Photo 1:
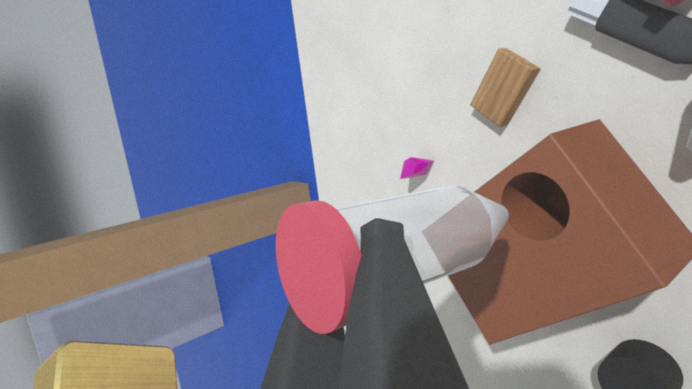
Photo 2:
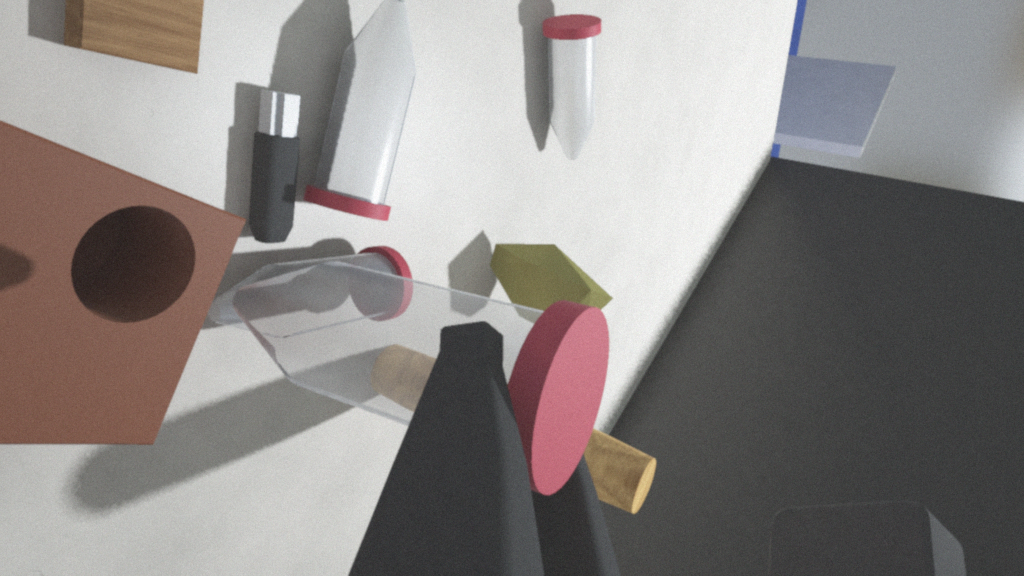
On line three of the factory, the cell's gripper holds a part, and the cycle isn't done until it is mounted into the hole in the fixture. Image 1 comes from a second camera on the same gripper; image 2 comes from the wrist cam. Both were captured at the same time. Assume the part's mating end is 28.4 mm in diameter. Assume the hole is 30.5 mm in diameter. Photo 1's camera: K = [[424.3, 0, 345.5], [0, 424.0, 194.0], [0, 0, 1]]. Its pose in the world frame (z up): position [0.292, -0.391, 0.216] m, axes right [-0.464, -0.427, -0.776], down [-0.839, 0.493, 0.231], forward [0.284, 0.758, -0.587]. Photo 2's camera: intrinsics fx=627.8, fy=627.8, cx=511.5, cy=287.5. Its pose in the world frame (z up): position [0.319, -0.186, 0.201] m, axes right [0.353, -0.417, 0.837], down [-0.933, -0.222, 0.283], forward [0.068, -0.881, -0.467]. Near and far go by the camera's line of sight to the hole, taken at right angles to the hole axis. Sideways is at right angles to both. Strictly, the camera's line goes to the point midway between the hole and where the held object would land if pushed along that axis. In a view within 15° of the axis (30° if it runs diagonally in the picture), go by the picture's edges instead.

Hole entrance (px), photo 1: (533, 206)
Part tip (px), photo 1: (500, 214)
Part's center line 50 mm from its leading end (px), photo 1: (403, 241)
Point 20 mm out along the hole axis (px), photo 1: (507, 219)
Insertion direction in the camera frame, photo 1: [0.78, -0.23, 0.59]
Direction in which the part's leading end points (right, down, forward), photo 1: [0.80, -0.14, 0.58]
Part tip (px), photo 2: (245, 300)
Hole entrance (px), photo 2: (138, 265)
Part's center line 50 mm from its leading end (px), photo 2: (416, 352)
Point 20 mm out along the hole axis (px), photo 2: (185, 287)
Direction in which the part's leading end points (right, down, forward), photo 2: [-0.88, -0.20, 0.44]
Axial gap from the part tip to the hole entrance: 32.0 mm
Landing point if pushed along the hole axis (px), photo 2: (166, 264)
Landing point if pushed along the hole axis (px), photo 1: (543, 194)
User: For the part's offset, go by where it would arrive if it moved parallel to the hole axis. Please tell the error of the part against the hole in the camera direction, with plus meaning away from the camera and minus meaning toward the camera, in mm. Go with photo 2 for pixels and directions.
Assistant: +6.6 mm
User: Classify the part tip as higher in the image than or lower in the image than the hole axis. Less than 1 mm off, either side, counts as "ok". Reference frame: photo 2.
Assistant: Higher
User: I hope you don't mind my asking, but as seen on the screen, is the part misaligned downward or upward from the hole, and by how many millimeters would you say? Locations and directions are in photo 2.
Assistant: Upward, 3.2 mm
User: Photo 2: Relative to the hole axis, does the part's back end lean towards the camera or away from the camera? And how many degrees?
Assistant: Away, 1°
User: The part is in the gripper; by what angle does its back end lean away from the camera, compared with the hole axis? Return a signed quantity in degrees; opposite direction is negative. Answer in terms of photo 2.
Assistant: +1
